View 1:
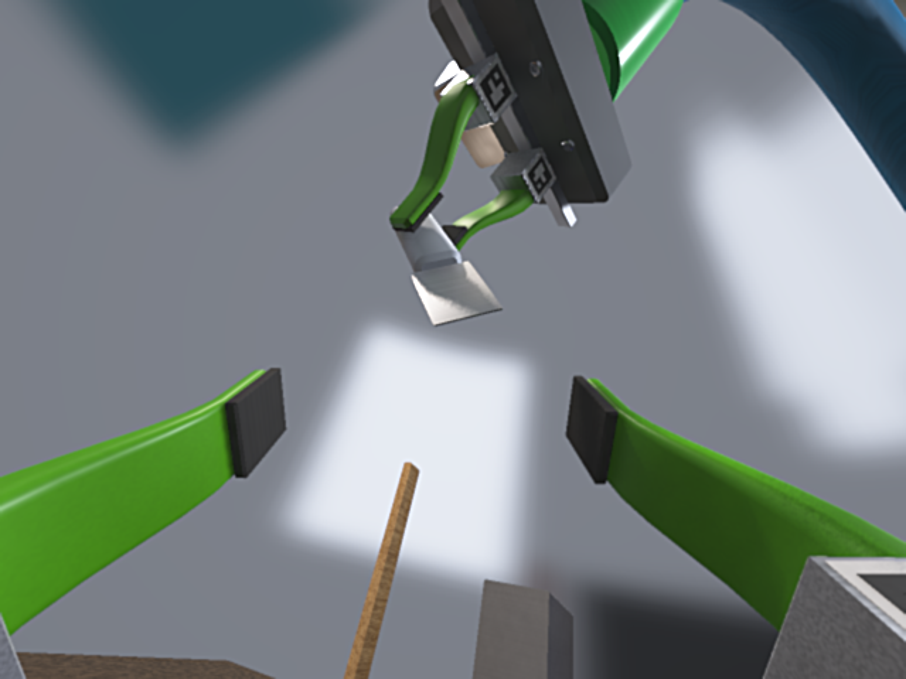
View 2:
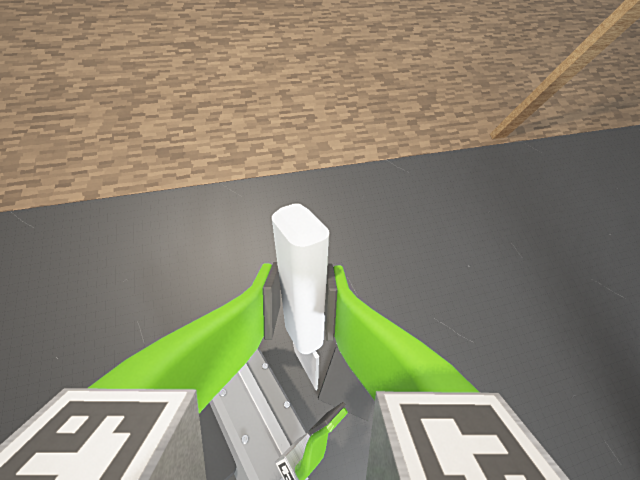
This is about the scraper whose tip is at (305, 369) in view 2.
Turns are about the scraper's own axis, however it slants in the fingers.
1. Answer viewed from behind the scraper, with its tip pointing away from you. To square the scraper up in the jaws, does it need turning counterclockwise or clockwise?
Clockwise
